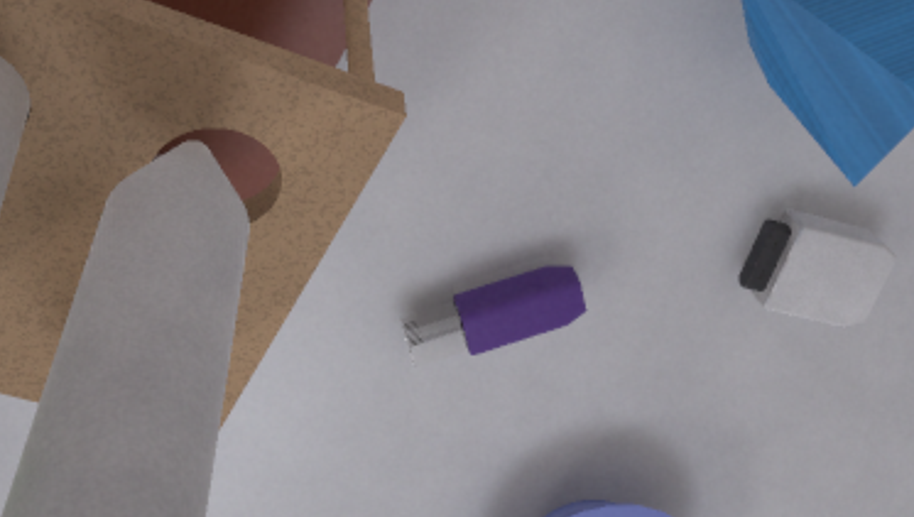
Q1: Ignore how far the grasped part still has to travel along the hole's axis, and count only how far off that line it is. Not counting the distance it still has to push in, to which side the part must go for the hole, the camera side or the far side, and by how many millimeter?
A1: To the far side, 9 mm.

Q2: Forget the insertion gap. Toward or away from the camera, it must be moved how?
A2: Away from the camera

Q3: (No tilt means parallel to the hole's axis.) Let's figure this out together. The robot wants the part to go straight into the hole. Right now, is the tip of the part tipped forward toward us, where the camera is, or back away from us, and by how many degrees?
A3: Back away from us, 5 degrees.

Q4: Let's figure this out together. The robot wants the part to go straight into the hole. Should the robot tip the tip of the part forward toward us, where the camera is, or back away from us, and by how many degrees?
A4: Forward toward us, 5 degrees.

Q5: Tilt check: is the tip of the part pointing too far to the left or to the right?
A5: right

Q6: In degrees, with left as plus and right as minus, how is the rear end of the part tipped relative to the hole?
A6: +4°

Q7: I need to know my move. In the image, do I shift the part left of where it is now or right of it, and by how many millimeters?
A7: Right of it, 4 mm

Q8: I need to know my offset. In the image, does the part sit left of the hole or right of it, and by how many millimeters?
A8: Left of it, 4 mm
